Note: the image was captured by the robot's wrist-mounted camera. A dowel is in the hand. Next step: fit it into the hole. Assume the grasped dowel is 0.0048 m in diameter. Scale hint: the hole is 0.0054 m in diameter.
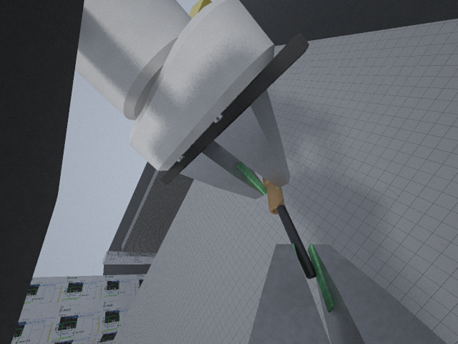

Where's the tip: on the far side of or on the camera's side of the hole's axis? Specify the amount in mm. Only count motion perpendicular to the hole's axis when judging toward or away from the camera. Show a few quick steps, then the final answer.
Tip at (280, 206), hole at (277, 211)
Gap along the axis ≈ 0.6 mm
Pushed straight in, it lands at (279, 205)
Its miss has a component of 5.4 px towards the camera
Scale that way ≈ 0.91 px/mm
Offset = 5.4 / 0.91 = 5.9 mm
=> Camera's side, 5.9 mm
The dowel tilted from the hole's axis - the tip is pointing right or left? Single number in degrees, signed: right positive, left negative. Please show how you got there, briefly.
Tip at (280, 206)
30 mm back along its center line: (308, 268)
If it were straight, that would be at (291, 269)
The difference has a component of 17.5 px right
At about 2.47 px/mm, that's 17.5 / 2.47 = 7.1 mm
Its tail end leans asin(7.1 / 30) = 14° that way, so its tip points left
=> -14
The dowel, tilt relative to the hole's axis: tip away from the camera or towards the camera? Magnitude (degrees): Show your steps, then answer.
If it were straight, the dowel would be seen about 61° from end-on
It's seen about 68° from end-on
Its tail end leans 68 - 61 = 7° away from the camera, so its tip points towards the camera
=> Towards, 7 degrees
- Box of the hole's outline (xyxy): [272, 208, 282, 213]
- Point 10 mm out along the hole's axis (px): (280, 228)
